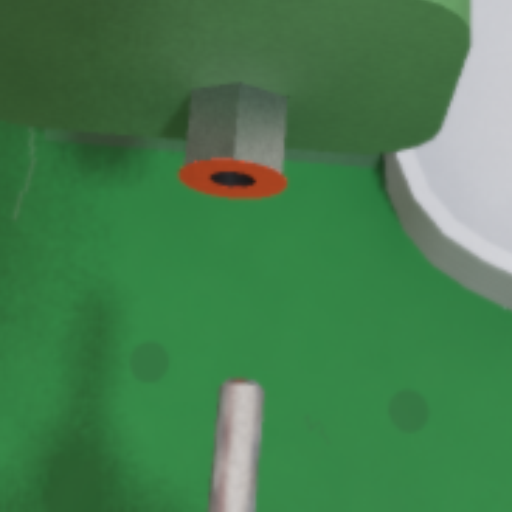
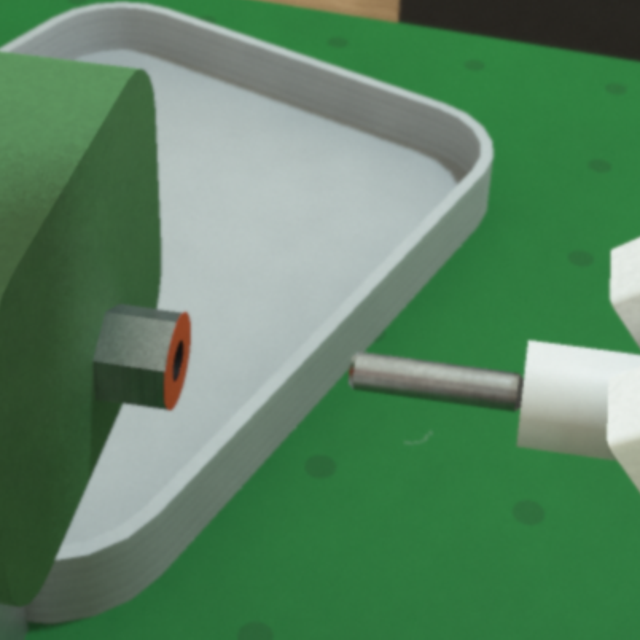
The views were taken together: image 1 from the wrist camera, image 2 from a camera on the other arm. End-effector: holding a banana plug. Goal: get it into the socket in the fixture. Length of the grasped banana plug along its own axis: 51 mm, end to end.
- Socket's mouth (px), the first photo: (232, 179)
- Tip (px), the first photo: (242, 382)
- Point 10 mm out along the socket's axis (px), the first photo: (224, 287)
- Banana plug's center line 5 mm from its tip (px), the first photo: (237, 444)
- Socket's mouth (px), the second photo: (177, 361)
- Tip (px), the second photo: (350, 370)
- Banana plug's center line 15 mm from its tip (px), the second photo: (493, 389)
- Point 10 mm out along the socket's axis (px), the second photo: (271, 374)
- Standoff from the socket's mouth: 17.9 mm
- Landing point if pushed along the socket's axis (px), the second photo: (183, 346)
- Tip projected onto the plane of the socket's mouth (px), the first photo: (256, 181)

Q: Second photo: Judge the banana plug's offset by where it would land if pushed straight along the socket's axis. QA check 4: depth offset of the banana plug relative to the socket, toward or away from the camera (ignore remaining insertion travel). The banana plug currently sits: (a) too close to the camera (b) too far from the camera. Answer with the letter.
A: b

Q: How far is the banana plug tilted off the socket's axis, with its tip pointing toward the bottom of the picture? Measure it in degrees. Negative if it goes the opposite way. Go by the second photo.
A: 0

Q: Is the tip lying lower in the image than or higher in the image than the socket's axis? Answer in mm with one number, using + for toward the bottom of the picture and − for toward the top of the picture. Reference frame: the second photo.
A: -1.6

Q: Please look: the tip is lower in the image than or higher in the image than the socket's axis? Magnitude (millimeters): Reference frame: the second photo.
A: 1.6 mm higher

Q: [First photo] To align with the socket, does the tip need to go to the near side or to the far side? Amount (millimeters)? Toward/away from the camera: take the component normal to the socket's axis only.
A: 0.1 mm to the far side

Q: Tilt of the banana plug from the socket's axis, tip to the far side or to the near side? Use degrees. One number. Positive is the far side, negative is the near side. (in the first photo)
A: +1
